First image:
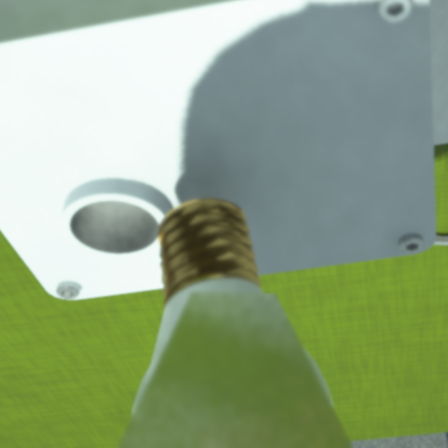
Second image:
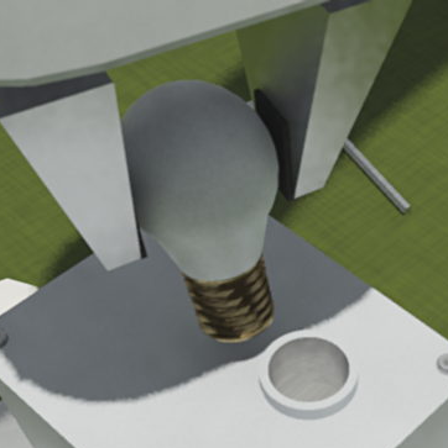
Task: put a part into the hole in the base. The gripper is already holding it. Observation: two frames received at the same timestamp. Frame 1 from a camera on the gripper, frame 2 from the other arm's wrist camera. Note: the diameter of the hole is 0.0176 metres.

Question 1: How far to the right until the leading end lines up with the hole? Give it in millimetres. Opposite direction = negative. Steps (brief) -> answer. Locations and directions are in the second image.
Leading end at (237, 317), hole at (308, 368)
Gap along the axis ≈ 4.3 mm
Pushed straight in, it lands at (239, 329)
Its miss has a component of 64.1 px to the left
Scale that way ≈ 4.63 px/mm
Offset = 64.1 / 4.63 = 13.8 mm
Final answer: 13.8
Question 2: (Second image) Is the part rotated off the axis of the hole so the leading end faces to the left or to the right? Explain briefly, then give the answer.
Leading end at (237, 317)
50 mm back along its center line: (175, 92)
If it were straight, that would be at (202, 113)
The difference has a component of 25.3 px to the left
At about 6.16 px/mm, that's 25.3 / 6.16 = 4.1 mm
Its rear end leans asin(4.1 / 50) = 5° that way, so its leading end points to the right
Final answer: right
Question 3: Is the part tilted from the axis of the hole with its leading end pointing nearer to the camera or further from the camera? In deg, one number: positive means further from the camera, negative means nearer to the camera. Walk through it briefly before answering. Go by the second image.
If it were straight, the part would be seen about 41° from end-on
It's seen about 49° from end-on
Its rear end leans 49 - 41 = 8° further from the camera, so its leading end points nearer to the camera
Final answer: -8
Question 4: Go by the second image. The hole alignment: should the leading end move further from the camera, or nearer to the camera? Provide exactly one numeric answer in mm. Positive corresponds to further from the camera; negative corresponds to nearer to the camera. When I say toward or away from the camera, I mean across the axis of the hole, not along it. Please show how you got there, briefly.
The second image: leading end at (237, 317), hole at (308, 368)
The first image: leading end at (202, 224), hole at (114, 228)
Let g be the gap along the axis, d the offset away from the second image's camera, and s the offset to the right in the second image
s ≈ -13.9 mm
In the second image it looks 11.9 mm out along the axis: 0.6 g + 0.79 d + 0.05 s = 11.9
In the first image it looks 15.7 mm across the axis (right is positive): 0.97 d - 0.25 s = 15.7
Solving: g = 4.4 mm, d = 12.6 mm
Final answer: -12.6
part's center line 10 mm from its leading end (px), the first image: (209, 271)
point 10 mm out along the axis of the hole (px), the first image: (107, 273)
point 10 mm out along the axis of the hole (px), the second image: (306, 339)
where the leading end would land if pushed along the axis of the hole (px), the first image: (202, 206)
